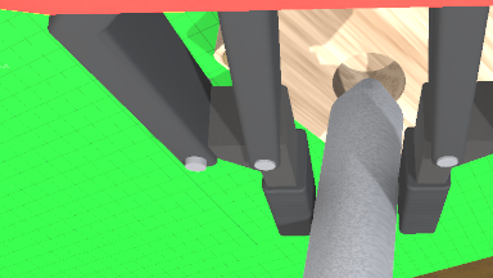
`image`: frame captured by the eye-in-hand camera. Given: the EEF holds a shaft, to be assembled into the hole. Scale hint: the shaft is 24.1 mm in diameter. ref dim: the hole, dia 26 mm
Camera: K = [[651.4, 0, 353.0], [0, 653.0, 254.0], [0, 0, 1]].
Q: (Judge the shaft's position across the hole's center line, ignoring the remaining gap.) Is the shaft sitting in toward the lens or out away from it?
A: in
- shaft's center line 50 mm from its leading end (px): (356, 201)
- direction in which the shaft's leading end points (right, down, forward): [0.09, -0.81, 0.58]
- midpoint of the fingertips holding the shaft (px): (356, 208)
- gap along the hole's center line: 9.5 mm
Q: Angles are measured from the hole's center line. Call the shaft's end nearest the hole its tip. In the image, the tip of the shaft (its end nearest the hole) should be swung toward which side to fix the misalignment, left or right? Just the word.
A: left
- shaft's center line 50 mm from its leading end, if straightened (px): (374, 201)
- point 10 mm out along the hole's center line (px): (369, 102)
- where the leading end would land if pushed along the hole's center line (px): (369, 70)
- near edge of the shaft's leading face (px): (369, 78)
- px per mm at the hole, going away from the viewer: 2.3
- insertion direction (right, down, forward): [-0.01, -0.81, 0.59]
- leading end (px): (370, 88)
